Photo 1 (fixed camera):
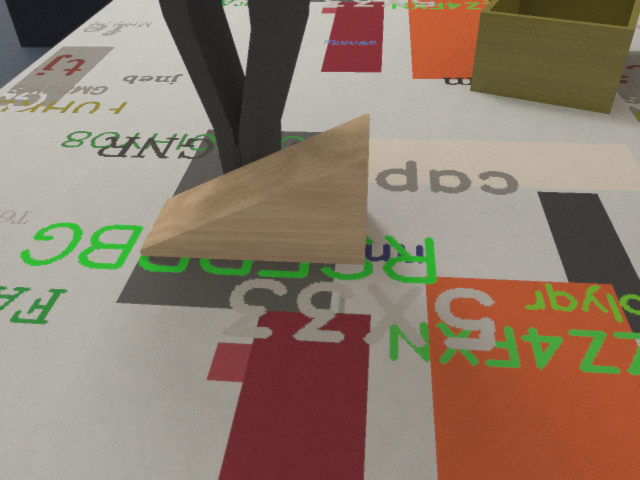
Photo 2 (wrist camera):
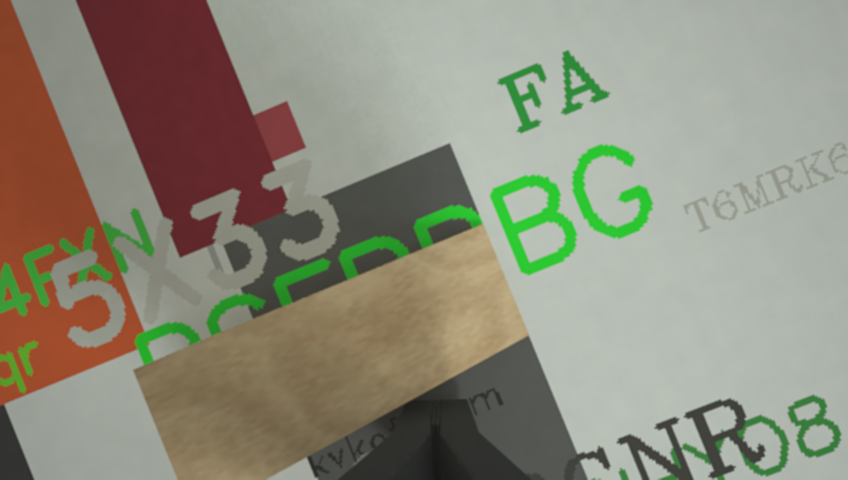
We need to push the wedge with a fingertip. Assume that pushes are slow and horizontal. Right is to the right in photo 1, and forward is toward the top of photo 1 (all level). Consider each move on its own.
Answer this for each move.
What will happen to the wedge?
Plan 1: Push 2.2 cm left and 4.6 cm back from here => It slides, and turns counterclockwise by about 40° (seen from above).
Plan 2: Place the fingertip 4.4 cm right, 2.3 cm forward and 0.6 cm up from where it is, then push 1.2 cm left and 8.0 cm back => It slides, and turns clockwise by about 45° (seen from above).
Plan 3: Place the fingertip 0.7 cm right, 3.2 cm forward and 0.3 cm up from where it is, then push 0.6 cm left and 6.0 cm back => It slides, and turns counterclockwise by about 25° (seen from above).
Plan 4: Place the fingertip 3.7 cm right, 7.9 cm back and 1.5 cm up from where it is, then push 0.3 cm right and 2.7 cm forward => It slides, and turns counterclockwise by about 20° (seen from above).
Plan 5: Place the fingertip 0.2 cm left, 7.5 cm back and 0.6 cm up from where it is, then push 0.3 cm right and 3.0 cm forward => It slides, and turns clockwise by about 25° (seen from above).
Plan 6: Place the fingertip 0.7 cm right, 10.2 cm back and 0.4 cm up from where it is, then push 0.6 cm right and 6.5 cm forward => It slides, and turns clockwise by about 20° (seen from above).
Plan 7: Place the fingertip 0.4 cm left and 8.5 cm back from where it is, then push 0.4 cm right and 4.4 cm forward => It slides, and turns clockwise by about 30° (seen from above).
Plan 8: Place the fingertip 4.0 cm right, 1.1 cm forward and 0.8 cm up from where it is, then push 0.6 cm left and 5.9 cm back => It slides, and turns clockwise by about 35° (seen from above).
